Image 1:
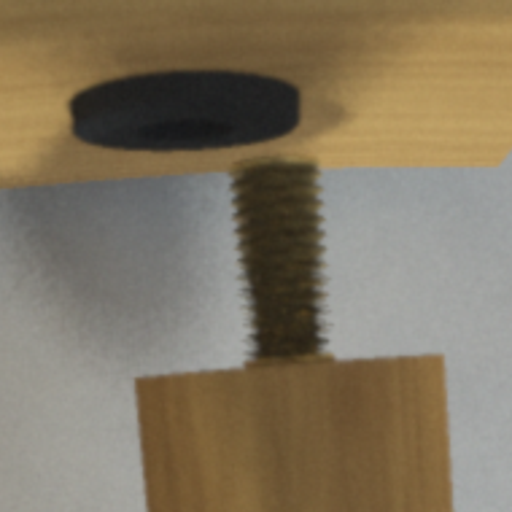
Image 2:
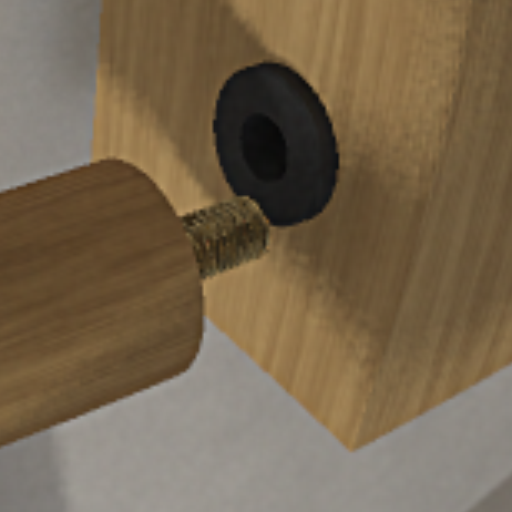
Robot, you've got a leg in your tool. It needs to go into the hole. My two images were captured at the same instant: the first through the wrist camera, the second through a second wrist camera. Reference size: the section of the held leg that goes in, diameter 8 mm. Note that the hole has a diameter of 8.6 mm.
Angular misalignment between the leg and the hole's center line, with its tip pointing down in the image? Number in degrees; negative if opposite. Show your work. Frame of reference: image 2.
Tip at [250, 226]
30 mm back along its center line: [38, 304]
If it were straight, that would be at [42, 300]
The difference has a component of 3.5 px down in the image
At about 9.32 px/mm, that's 3.5 / 9.32 = 0.4 mm
Its back end leans asin(0.4 / 30) = 1° that way, so its tip points up in the image
So: -1
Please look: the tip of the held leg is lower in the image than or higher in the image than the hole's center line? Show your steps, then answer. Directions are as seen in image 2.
Tip at [250, 226], hole at [263, 148]
Gap along the axis ≈ 4.0 mm
Pushed straight in, it lands at [274, 217]
Its miss has a component of 69.1 px down in the image
Scale that way ≈ 8.41 px/mm
Offset = 69.1 / 8.41 = 8.2 mm
So: lower
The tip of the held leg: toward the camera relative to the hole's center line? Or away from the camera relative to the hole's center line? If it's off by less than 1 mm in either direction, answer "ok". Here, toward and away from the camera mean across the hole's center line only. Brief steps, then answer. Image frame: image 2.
Image 2: tip at [250, 226], hole at [263, 148]
Image 1: tip at [274, 162], hole at [185, 130]
Let g be the gap along the axis, d the offset away from image 2's camera, and s the offset downward in image 2
s ≈ 8.2 mm
In image 2 it looks 4.2 mm out along the axis: 0.77 g + 0.64 d - 0.02 s = 4.2
In image 1 it looks 7.2 mm across the axis (right is positive): 0.73 d + 0.68 s = 7.2
Solving: g = 3.8 mm, d = 2.2 mm
So: away
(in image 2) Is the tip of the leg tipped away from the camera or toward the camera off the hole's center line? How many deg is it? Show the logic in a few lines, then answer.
Tip at [250, 226]
30 mm back along its center line: [38, 304]
If it were straight, that would be at [42, 300]
The difference has a component of 6.3 px away from the camera
At about 4.24 px/mm, that's 6.3 / 4.24 = 1.5 mm
Its back end leans asin(1.5 / 30) = 3° that way, so its tip points toward the camera
So: 3 degrees toward
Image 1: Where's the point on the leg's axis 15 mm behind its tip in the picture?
[287, 339]
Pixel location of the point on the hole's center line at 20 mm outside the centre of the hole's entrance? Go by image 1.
[192, 357]
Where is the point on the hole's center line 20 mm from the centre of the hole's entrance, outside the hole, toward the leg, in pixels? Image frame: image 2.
[133, 190]
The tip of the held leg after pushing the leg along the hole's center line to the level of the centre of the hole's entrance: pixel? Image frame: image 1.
[272, 116]
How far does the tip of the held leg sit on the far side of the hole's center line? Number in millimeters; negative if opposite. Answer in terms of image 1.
-4.3
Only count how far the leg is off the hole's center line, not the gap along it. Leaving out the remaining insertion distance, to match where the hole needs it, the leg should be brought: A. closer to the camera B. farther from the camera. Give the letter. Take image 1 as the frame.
B
